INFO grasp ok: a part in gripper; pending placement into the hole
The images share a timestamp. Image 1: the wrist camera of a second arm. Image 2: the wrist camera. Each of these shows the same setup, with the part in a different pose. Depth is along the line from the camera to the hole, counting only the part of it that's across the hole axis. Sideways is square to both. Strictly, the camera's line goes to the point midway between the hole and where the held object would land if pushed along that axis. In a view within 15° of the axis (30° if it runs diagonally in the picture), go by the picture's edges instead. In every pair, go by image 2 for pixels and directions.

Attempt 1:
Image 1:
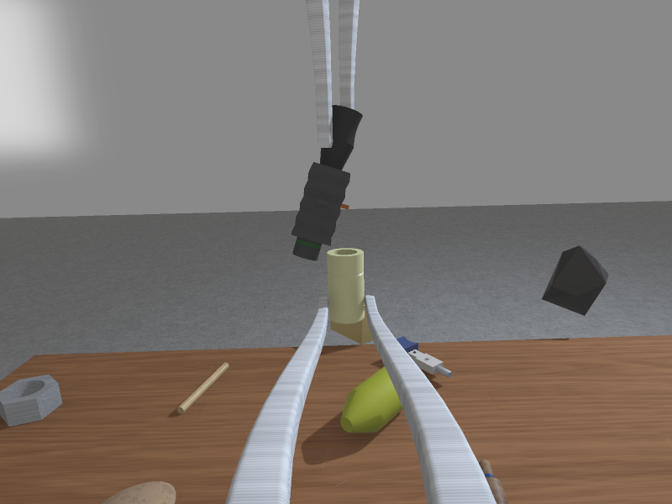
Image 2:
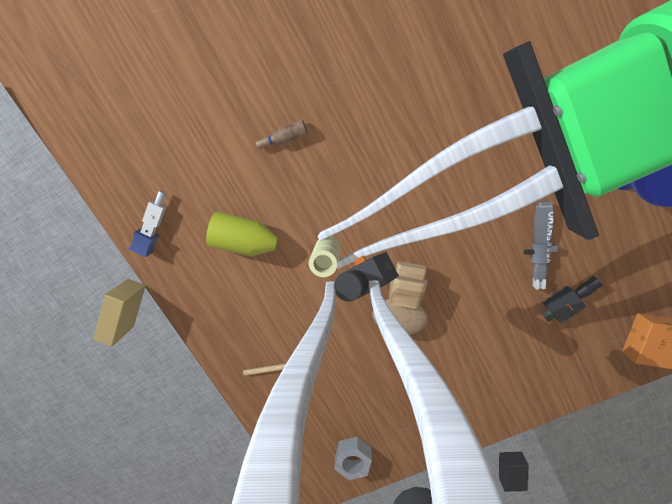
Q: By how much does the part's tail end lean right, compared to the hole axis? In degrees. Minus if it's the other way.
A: -17
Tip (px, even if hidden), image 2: (378, 270)
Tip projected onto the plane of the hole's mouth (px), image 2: (378, 267)
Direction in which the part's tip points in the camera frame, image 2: [0.34, -0.09, 0.94]
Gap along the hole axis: 0.4 cm

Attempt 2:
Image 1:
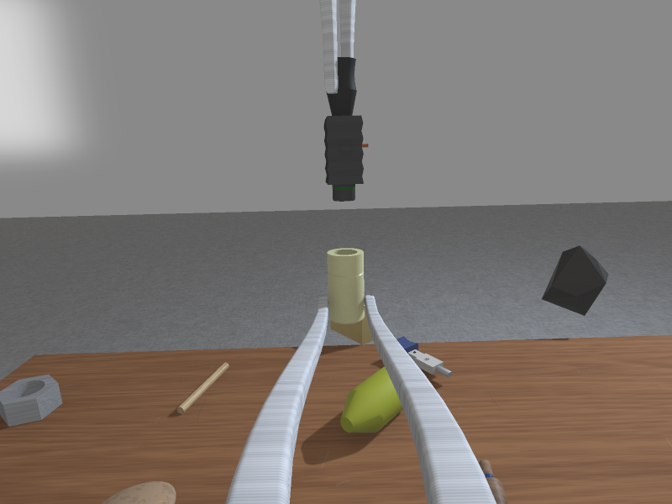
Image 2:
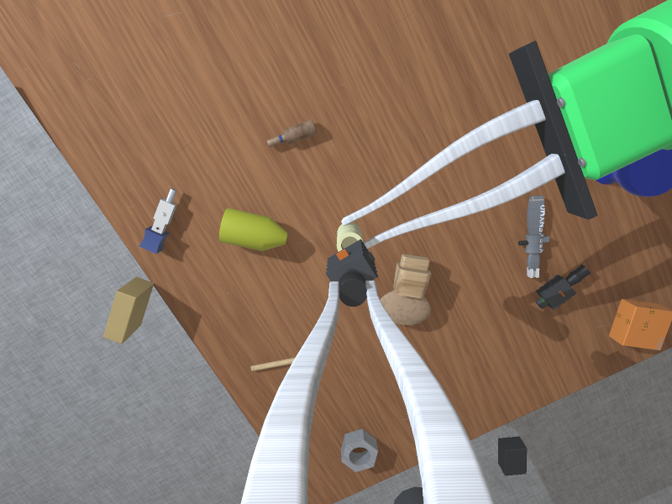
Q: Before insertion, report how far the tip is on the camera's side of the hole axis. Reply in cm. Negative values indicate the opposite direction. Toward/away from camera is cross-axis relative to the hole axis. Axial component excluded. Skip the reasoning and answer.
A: 0.0
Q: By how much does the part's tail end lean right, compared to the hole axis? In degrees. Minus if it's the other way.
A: 0
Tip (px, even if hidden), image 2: (350, 256)
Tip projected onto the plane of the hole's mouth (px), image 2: (349, 245)
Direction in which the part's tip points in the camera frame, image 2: [0.01, -0.28, 0.96]
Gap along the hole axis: 2.1 cm

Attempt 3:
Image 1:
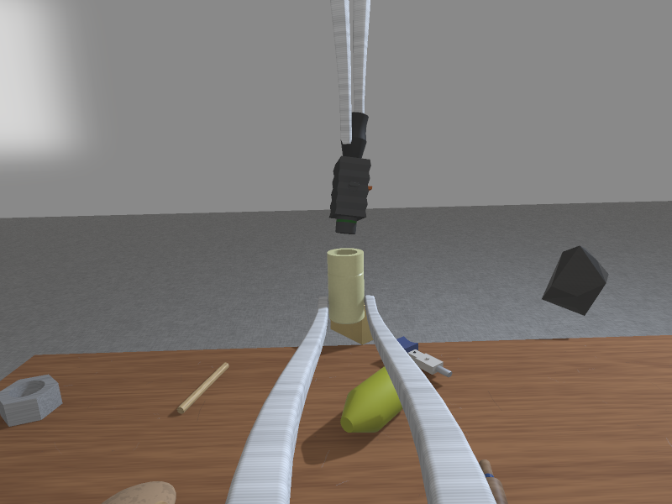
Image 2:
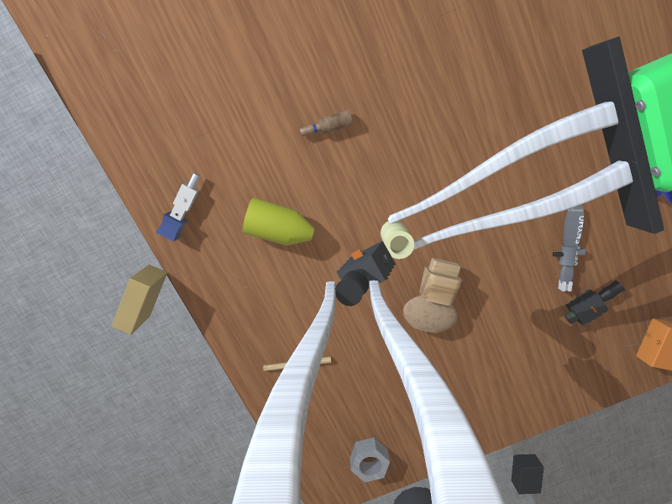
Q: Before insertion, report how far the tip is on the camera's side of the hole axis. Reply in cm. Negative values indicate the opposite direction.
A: 0.0
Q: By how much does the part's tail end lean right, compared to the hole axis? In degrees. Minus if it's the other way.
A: -15
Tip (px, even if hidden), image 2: (375, 257)
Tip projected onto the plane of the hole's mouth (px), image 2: (374, 254)
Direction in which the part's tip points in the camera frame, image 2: [0.29, -0.26, 0.92]
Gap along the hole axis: 0.5 cm

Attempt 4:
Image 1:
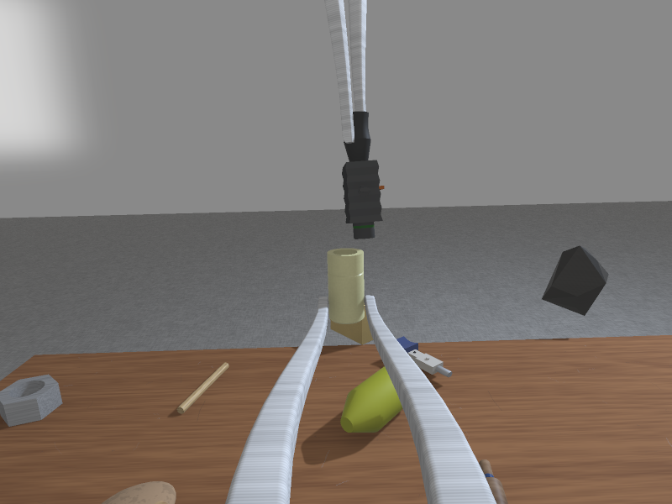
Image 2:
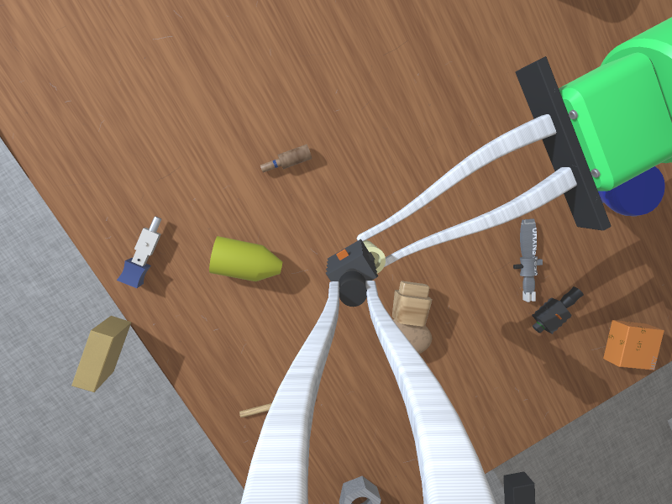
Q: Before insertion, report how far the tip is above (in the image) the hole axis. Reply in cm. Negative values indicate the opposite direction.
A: 0.3
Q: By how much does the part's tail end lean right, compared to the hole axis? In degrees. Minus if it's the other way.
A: -6
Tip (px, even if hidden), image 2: (350, 256)
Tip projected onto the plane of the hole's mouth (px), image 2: (349, 254)
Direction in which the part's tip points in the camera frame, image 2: [0.01, -0.28, 0.96]
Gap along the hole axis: 0.4 cm
